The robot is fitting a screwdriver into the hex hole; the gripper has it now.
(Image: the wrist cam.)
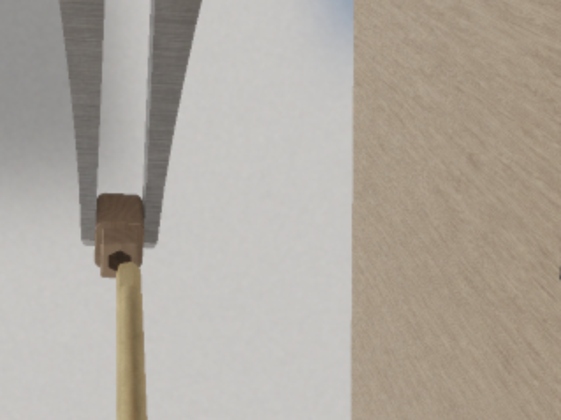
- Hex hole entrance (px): (119, 261)
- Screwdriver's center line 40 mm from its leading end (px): (131, 385)
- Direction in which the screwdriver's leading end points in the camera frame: [-0.04, -0.55, 0.84]
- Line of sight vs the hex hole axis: 27°
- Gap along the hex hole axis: 4.2 mm
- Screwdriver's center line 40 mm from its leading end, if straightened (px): (131, 373)
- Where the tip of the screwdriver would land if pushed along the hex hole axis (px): (128, 262)
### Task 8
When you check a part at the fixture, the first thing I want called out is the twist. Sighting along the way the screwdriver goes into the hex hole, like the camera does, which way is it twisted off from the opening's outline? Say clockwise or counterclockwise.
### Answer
clockwise
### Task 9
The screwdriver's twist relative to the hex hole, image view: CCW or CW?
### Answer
CW
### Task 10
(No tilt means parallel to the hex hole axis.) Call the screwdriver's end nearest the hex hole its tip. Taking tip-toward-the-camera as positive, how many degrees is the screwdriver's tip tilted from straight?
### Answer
4 degrees
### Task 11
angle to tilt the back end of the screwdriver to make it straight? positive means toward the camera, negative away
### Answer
+4°
